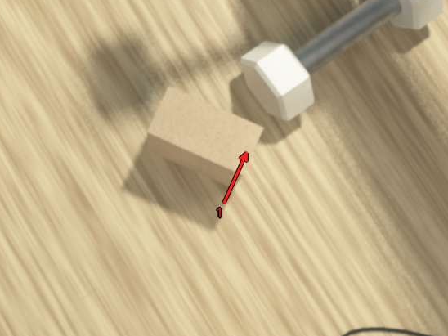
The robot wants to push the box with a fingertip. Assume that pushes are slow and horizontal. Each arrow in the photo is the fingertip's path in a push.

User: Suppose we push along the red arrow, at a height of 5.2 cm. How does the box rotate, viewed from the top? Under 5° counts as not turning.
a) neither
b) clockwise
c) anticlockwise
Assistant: c
